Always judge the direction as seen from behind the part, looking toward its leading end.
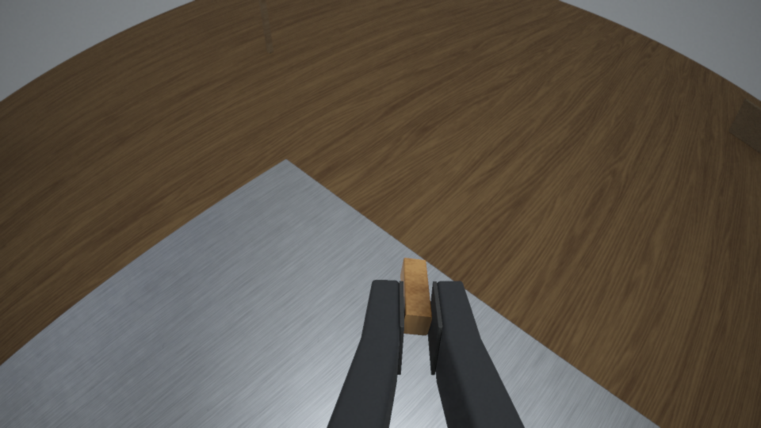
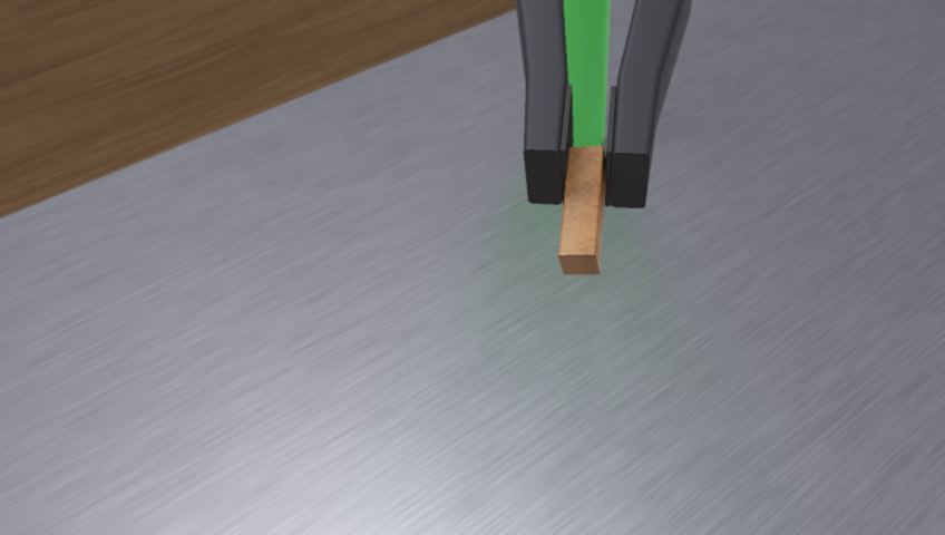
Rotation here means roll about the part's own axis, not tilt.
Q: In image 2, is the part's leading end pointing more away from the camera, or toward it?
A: Toward

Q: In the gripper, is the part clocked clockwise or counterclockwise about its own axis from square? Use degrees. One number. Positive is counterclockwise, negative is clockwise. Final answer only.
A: -7.2
